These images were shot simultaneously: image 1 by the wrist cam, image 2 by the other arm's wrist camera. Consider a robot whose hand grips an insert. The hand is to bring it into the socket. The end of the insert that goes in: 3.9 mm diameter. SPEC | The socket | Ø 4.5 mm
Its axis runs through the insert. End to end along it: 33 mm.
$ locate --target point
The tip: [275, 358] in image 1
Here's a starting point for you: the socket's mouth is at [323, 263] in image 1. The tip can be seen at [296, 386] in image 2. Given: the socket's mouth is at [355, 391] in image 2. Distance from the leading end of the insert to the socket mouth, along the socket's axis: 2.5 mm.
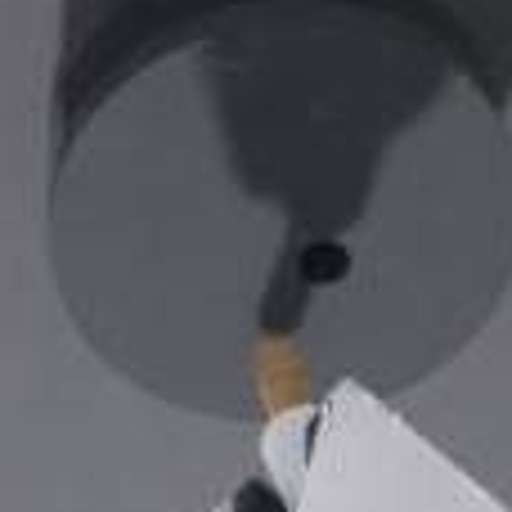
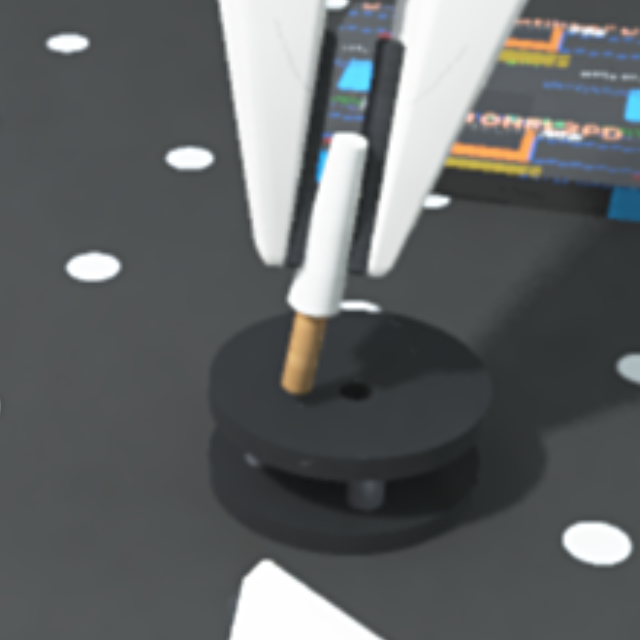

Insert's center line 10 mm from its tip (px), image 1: [298, 425]
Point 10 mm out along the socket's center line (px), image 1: [337, 339]
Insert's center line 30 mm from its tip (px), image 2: [345, 163]
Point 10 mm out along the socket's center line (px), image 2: [361, 324]
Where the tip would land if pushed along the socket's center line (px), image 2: [295, 402]
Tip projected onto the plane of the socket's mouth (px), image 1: [272, 339]

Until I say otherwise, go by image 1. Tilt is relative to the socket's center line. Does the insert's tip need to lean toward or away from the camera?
It needs to lean toward the camera.

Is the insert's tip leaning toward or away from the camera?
It's leaning away from the camera.

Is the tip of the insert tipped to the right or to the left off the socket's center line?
Left

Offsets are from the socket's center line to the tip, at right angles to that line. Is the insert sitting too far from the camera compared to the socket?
Yes

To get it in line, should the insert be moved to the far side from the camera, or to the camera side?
To the camera side, 6.9 mm.

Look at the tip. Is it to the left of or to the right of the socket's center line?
Left

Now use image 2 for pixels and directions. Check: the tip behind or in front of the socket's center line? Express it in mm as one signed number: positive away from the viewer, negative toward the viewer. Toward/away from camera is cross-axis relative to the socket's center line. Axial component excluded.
-3.5

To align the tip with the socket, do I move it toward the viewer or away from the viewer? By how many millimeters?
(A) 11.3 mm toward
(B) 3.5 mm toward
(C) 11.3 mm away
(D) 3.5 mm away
D
